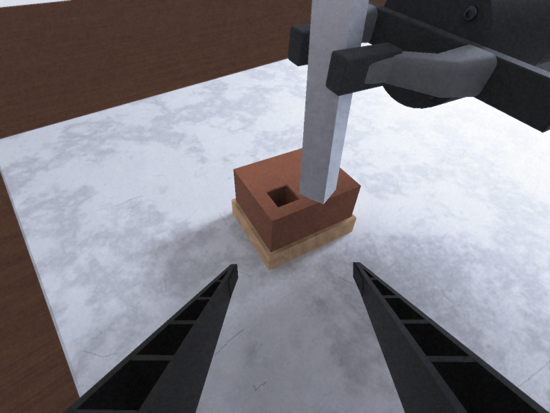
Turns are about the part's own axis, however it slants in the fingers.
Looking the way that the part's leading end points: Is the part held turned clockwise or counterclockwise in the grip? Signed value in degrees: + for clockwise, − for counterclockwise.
-26

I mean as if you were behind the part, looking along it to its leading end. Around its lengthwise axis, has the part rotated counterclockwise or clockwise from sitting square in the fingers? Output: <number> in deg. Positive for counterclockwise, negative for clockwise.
26

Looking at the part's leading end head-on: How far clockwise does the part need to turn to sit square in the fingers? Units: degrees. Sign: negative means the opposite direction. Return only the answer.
-26

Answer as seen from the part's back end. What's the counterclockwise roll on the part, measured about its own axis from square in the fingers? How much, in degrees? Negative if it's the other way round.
26
